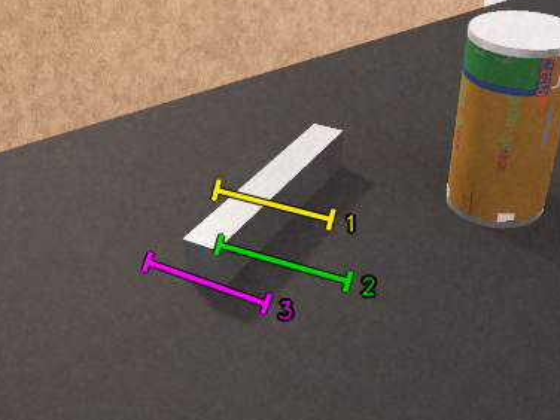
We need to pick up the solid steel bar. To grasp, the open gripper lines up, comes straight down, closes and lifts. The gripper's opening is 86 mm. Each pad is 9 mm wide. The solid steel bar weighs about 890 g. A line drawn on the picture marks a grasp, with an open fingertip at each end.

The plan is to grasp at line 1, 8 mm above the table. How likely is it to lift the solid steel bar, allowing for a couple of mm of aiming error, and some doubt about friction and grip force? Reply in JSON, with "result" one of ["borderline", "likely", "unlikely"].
{"result": "likely"}
